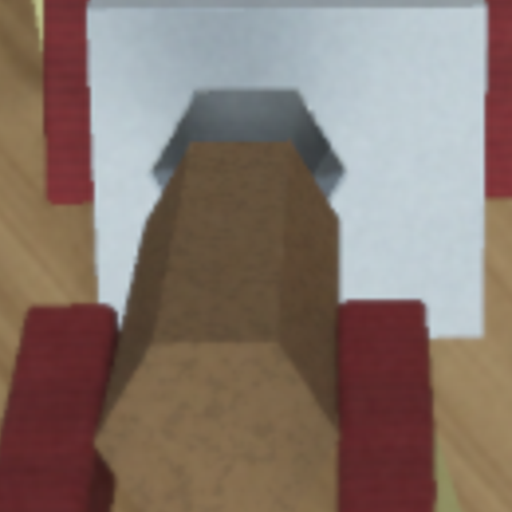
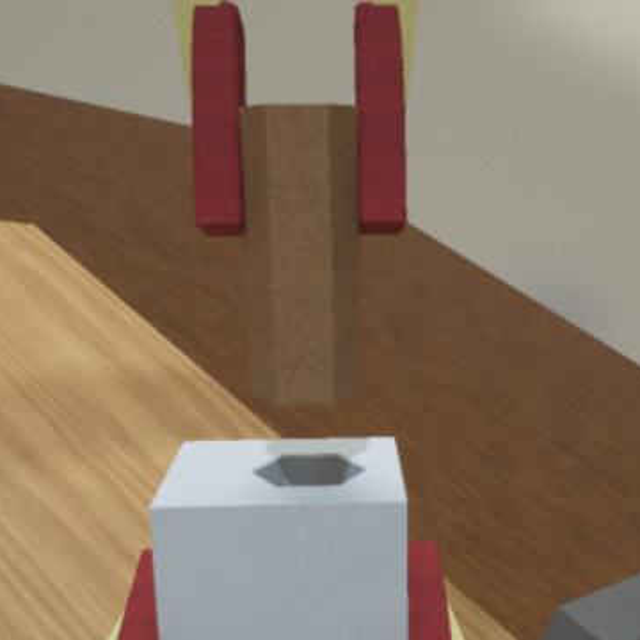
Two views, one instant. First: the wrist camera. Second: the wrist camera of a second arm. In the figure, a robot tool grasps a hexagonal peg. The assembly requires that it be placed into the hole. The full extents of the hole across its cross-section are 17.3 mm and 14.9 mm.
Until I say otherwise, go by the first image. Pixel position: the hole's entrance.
[248, 172]
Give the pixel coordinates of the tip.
[242, 220]
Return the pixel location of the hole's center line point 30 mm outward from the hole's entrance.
[232, 308]
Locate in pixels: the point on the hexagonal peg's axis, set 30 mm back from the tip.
[224, 375]
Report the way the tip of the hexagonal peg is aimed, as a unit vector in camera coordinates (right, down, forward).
[-0.08, -0.29, 0.95]
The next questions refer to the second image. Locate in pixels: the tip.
[307, 392]
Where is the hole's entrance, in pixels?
[309, 469]
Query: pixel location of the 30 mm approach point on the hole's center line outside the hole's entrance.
[303, 267]
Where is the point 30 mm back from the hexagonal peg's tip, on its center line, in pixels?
[300, 181]
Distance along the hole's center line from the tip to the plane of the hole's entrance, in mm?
11.7 mm
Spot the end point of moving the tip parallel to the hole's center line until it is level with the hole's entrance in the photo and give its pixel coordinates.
[309, 469]
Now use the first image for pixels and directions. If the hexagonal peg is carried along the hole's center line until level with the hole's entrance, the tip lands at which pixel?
[248, 172]
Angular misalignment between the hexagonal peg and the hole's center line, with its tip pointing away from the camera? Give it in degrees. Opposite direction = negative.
0
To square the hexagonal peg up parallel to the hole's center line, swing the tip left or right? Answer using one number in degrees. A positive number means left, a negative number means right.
0
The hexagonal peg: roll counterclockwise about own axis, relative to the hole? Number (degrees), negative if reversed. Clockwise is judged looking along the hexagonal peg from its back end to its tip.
0
